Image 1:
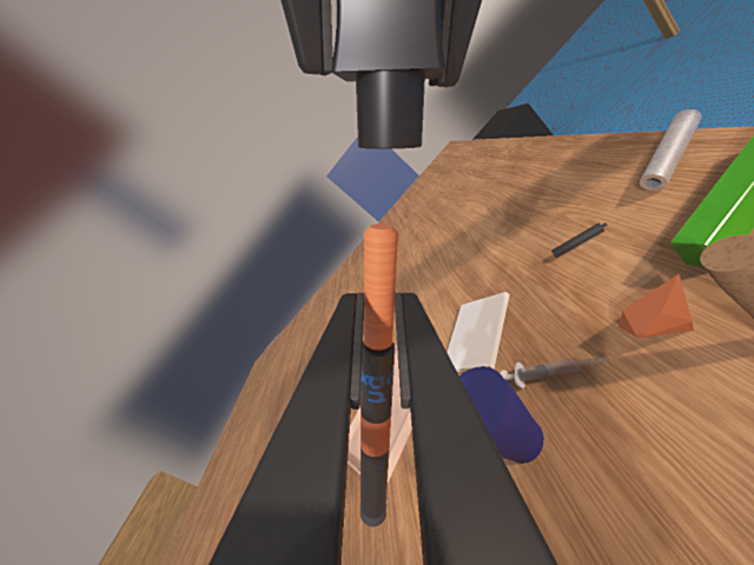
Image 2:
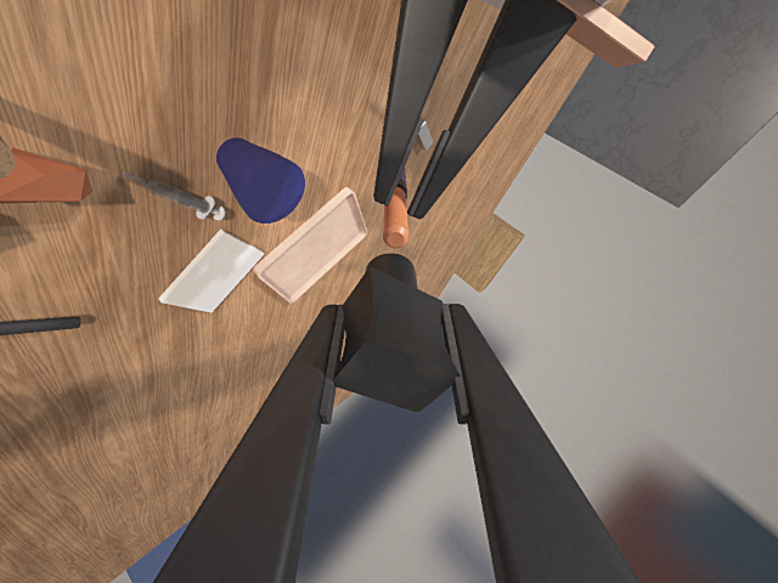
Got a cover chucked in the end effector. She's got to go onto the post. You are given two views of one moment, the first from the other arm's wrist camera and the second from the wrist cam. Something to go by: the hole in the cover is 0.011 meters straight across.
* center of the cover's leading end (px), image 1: (389, 147)
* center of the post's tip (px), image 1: (381, 226)
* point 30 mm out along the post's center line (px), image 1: (384, 113)
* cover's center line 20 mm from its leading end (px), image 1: (390, 60)
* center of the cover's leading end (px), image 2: (390, 274)
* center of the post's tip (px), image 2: (395, 239)
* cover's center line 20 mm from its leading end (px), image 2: (392, 313)
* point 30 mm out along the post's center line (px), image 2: (396, 286)
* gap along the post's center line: 22.0 mm
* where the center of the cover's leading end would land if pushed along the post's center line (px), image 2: (390, 241)
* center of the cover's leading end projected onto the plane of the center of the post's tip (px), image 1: (386, 225)

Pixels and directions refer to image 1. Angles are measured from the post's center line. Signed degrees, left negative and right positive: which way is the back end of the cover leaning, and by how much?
-2°

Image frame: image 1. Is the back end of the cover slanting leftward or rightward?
It slants leftward.

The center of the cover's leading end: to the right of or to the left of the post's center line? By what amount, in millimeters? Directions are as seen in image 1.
right, 1.7 mm

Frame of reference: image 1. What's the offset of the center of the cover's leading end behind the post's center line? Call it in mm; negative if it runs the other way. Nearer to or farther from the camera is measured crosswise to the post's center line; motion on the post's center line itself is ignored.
+1.7

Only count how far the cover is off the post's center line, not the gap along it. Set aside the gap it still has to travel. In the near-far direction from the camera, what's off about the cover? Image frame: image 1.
It's too far from the camera.

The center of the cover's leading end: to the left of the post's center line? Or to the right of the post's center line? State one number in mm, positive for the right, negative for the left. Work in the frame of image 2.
-2.2

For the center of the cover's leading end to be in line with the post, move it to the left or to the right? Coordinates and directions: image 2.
right
